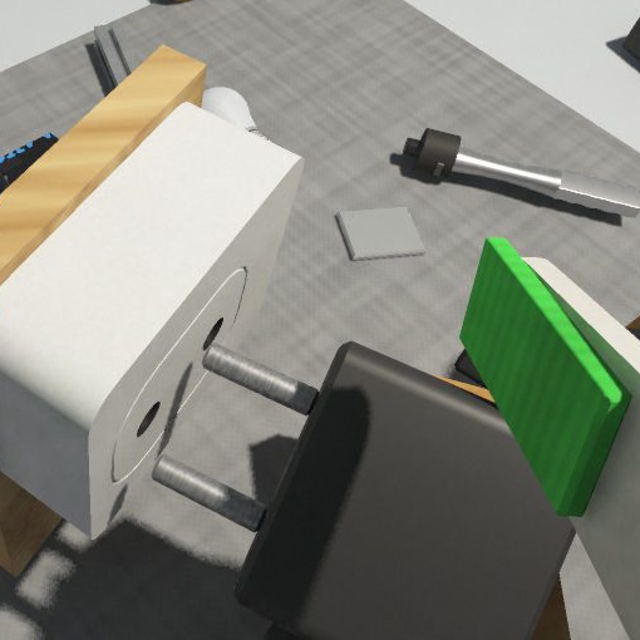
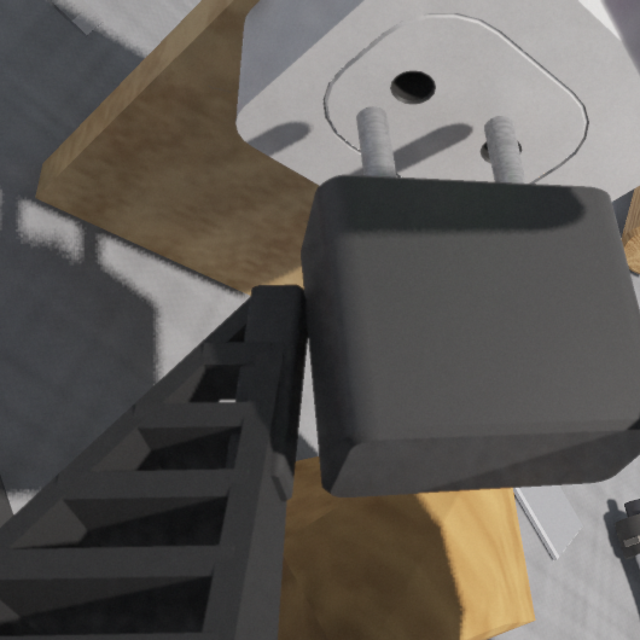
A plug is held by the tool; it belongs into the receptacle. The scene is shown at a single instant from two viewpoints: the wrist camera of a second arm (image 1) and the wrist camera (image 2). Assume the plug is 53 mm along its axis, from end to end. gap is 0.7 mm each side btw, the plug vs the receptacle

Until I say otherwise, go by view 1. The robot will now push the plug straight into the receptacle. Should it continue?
Not yet. Swing the plug's rear end 6.8° down in the image and 3.1° toward the camera, pivoting on its tip. Roll it 31.0° clockwise, as seen from its rear end. Move the plug 5 mm up in the image and 2 mm away from the camera. Then slide it straight in.

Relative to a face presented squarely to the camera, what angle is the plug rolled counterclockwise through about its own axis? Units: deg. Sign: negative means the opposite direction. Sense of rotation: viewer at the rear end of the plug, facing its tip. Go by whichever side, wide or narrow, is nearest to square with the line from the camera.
5.6

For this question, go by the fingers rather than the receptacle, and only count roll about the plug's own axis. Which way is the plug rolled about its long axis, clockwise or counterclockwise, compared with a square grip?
clockwise

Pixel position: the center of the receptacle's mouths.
(181,375)

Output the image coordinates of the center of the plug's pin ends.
(181,409)

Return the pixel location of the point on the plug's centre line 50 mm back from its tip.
(507,568)

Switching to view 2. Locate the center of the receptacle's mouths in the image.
(459,120)

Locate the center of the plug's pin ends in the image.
(436,119)

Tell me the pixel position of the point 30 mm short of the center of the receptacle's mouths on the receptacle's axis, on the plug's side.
(471,285)

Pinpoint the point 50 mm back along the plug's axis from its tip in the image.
(492,442)

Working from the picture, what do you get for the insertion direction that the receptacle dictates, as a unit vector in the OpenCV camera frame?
[-0.06, -0.85, 0.52]

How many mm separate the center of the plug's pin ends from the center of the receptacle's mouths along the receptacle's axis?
3 mm

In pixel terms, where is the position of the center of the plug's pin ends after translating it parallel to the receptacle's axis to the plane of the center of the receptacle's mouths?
(435,102)

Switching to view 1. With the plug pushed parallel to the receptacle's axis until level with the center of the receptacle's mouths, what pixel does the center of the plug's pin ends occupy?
(164,398)

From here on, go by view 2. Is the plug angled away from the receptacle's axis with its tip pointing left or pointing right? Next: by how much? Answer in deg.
left, 5.0°

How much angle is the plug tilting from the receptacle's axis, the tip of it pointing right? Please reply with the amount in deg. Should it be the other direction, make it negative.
-5.0
